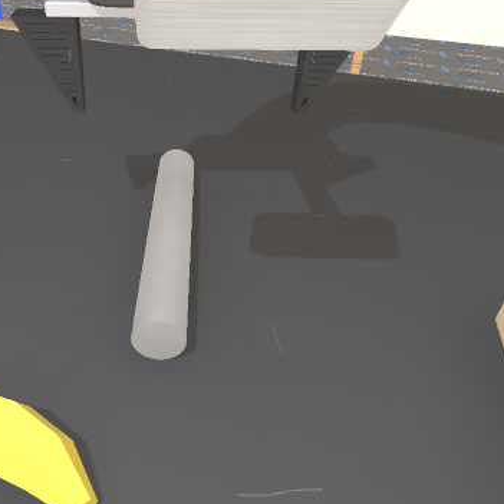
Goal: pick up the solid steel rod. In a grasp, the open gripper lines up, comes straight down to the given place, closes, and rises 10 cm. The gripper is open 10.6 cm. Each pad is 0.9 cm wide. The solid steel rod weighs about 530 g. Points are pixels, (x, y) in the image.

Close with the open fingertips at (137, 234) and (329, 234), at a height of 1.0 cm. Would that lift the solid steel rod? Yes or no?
Yes
